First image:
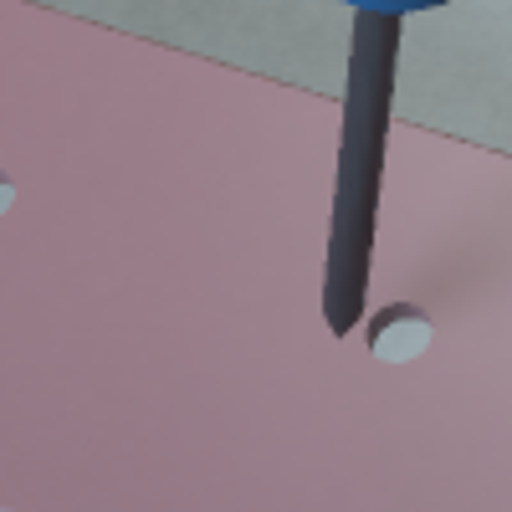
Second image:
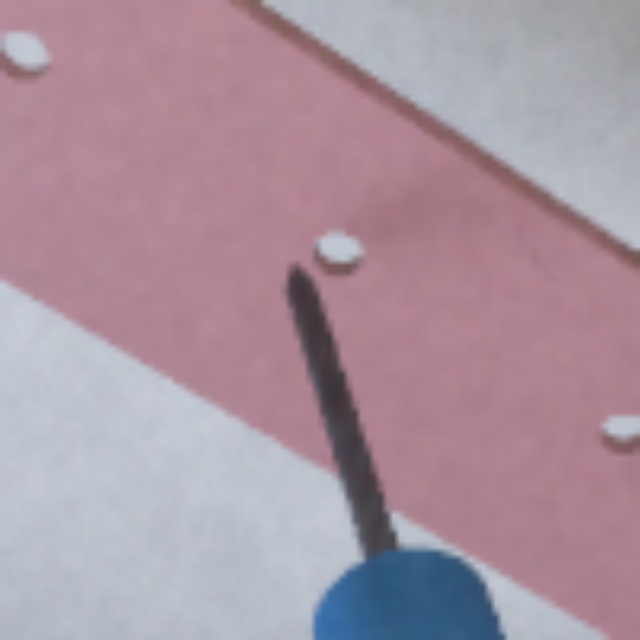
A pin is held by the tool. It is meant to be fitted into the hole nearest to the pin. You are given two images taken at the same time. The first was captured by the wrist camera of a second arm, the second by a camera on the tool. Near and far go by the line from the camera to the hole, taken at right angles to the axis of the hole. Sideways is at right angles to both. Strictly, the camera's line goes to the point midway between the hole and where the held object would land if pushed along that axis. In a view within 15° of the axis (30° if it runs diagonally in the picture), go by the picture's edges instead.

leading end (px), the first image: [339, 336]
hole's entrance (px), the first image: [399, 332]
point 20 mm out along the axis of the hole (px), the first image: [321, 161]
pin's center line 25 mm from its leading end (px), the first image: [369, 93]
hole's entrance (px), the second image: [338, 255]
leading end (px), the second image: [293, 264]
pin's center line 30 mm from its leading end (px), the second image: [369, 514]
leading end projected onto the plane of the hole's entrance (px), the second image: [295, 254]
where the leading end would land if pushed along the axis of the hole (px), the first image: [344, 347]
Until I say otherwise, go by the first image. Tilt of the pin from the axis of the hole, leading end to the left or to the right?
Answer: left
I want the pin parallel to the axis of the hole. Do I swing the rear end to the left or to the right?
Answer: left
